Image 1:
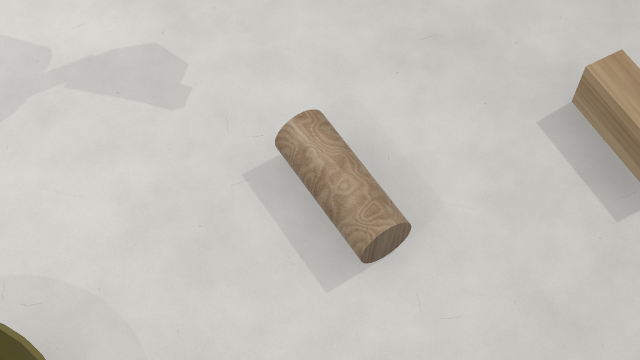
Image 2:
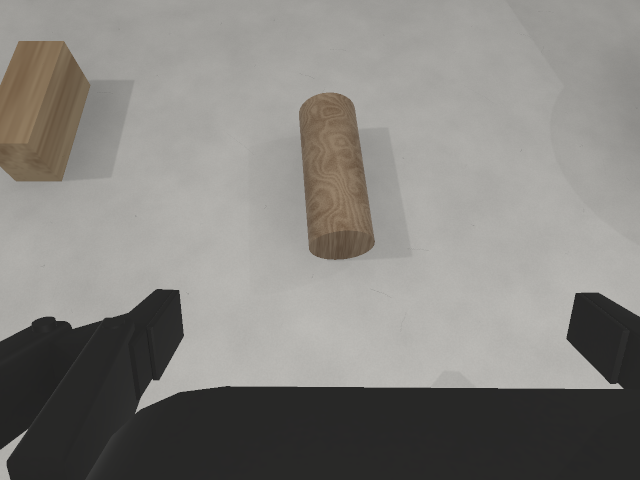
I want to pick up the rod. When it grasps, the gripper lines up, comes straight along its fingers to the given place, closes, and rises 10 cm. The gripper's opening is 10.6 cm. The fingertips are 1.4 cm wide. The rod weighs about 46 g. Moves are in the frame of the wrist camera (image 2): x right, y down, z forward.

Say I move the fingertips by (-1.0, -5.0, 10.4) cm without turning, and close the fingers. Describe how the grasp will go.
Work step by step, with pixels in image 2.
Open fingertips: (226, 180) and (436, 182)
Their height above the table: 3.2 cm
Way in: clear.
The fingers overlap it by 0.9 cm from their tips.
They meet a corner or a slope.
That's too steep for friction to hold.
Answer: It slips out of the fingers as they lift.

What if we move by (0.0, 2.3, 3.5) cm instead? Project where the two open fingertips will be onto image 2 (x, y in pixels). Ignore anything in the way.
(212, 361) and (514, 364)

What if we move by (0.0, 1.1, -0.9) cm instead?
(170, 363) and (590, 366)

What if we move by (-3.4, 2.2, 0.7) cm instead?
(72, 384) and (439, 387)

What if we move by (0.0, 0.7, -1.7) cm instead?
(160, 352) and (609, 356)

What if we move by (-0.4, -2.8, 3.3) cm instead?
(199, 216) and (505, 218)

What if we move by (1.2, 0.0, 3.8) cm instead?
(247, 295) and (543, 298)

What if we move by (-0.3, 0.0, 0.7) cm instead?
(178, 308) and (544, 311)

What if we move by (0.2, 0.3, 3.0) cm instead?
(215, 306) and (527, 309)
